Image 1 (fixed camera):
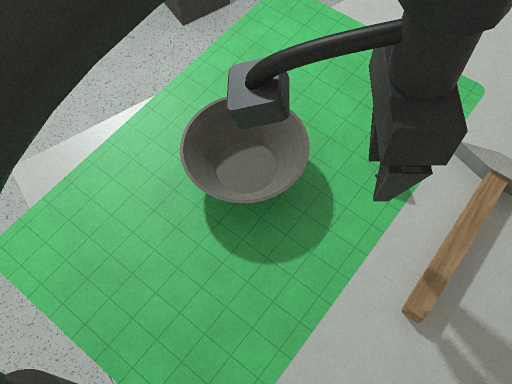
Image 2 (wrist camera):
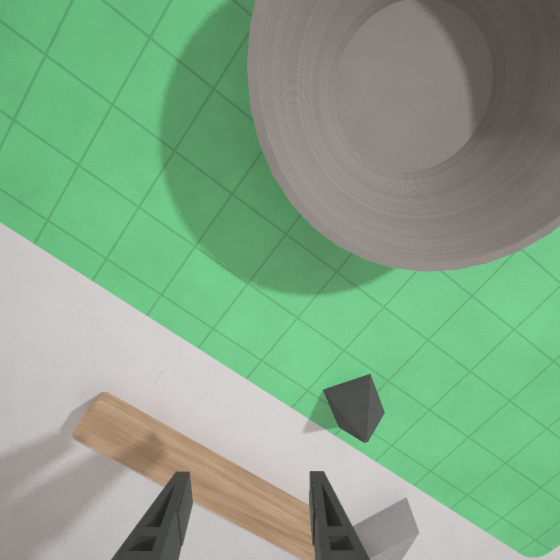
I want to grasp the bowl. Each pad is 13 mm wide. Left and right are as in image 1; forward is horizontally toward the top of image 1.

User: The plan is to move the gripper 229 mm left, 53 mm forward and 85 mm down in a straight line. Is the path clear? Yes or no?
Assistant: No
